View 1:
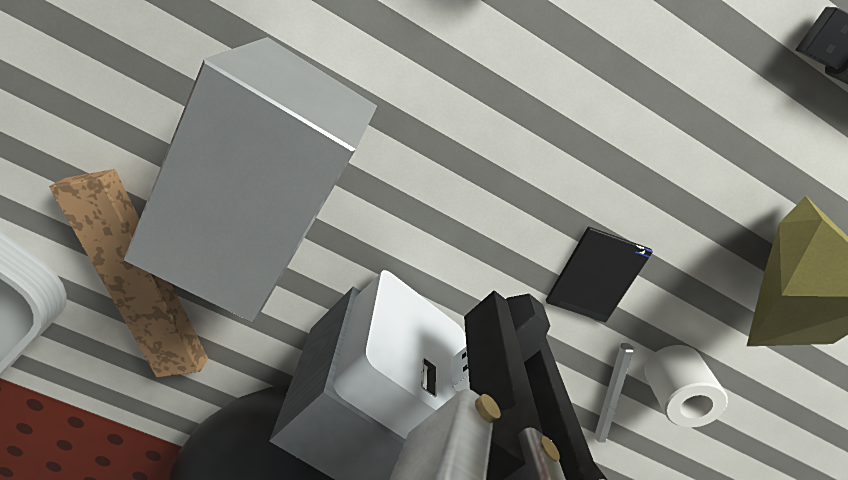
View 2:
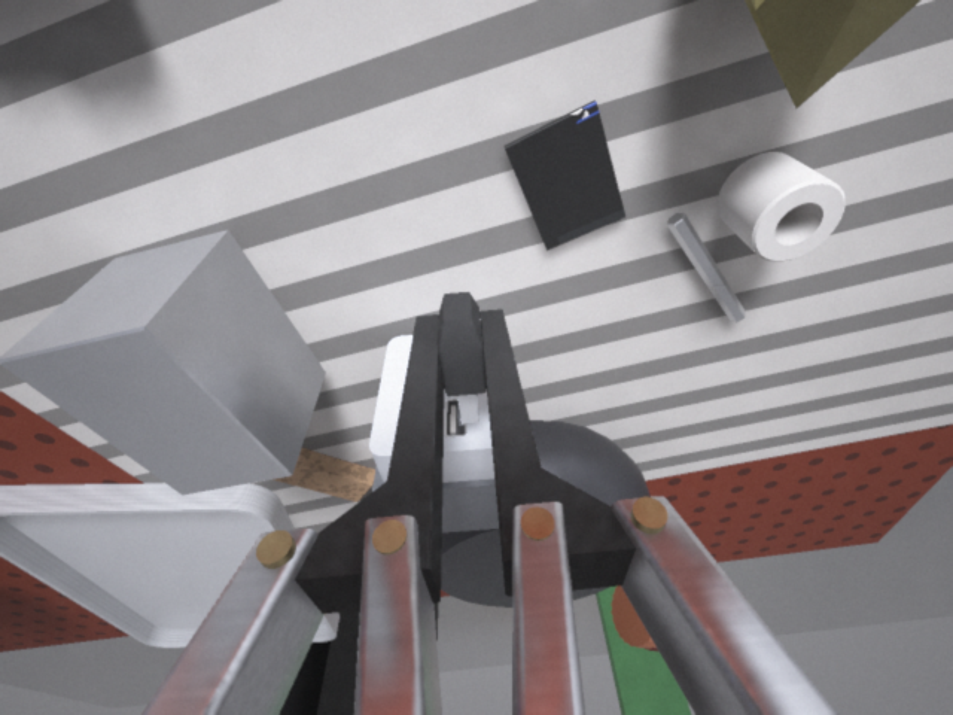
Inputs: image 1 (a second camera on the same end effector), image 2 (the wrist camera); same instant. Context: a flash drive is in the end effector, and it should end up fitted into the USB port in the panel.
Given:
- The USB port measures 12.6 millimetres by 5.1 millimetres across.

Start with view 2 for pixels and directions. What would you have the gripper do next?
Shift the flash drive 4 mm left and 3 mm farther from the camera. Then guide it straight in.
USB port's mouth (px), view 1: [429, 376]
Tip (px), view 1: [456, 376]
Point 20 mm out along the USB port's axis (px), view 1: [477, 337]
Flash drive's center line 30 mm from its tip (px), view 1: [533, 313]
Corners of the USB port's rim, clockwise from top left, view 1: [423, 357], [435, 366], [435, 396], [422, 387]
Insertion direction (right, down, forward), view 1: [-0.67, 0.65, 0.36]
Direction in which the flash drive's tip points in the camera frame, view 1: [-0.67, 0.66, 0.35]
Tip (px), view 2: [469, 405]
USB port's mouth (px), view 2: [456, 417]
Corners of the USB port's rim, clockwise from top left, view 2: [447, 400], [464, 399], [465, 434], [446, 435]
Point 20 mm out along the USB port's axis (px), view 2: [447, 365]
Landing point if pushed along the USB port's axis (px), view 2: [471, 422]
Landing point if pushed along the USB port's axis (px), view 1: [440, 390]

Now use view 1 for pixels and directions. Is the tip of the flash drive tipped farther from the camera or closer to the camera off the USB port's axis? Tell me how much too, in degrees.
Closer, 1°
